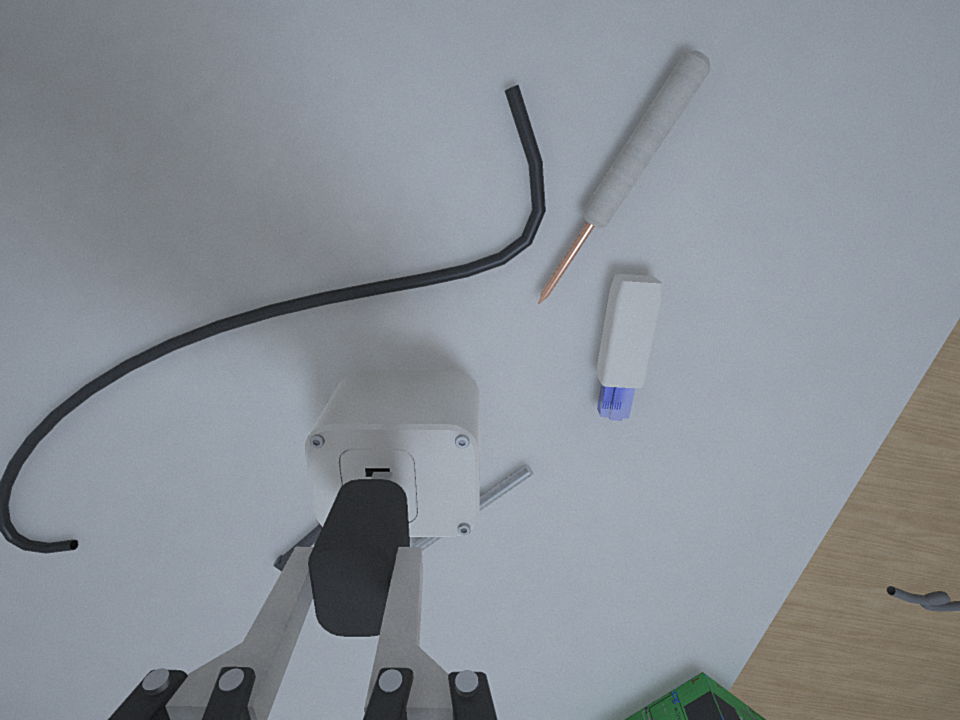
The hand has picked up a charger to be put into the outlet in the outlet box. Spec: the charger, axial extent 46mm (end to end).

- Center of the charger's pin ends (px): [384, 489]
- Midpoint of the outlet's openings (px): [379, 487]
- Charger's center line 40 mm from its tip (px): [357, 576]
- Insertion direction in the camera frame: [0.01, -0.39, 0.92]
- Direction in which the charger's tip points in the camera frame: [0.01, -0.35, 0.94]
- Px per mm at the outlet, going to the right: 2.9
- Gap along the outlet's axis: 1.5 mm
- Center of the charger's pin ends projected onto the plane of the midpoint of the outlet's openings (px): [385, 486]
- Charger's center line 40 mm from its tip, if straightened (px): [357, 581]

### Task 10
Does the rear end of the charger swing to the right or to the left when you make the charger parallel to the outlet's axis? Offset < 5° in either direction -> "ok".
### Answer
ok

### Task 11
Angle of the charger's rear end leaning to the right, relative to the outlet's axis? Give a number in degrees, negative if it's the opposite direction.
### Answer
-1

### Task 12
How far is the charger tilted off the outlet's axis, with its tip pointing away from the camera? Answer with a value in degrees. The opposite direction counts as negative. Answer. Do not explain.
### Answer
3

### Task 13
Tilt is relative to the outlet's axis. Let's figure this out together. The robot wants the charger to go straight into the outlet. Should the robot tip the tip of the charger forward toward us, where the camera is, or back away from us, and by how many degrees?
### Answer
Forward toward us, 3 degrees.

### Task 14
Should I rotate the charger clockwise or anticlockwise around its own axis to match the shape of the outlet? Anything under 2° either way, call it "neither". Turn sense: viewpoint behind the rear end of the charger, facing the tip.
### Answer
neither

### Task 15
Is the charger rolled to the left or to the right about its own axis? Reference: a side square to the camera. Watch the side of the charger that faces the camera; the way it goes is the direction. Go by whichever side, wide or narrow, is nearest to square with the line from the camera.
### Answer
Left
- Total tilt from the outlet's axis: 3°
